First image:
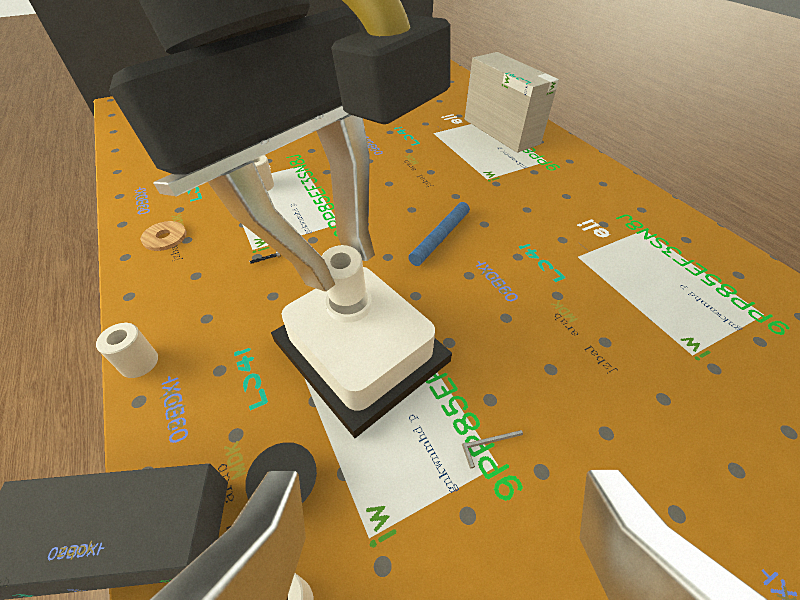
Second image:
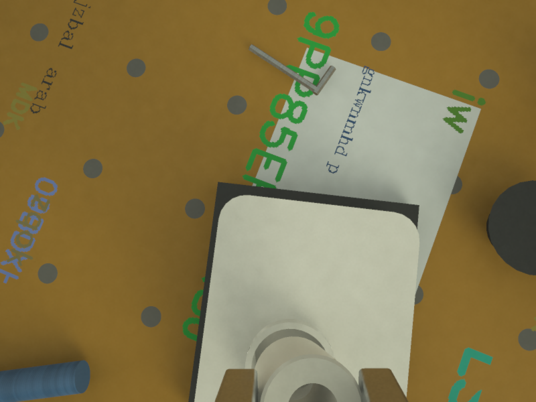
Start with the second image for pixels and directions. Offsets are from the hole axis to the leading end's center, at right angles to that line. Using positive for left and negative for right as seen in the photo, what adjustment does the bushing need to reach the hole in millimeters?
+1 mm
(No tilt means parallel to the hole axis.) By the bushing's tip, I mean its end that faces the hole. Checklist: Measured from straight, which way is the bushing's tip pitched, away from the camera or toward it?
The tip is pitched 5° away from the camera.
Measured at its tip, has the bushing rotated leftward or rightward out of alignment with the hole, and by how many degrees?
Leftward, 7°
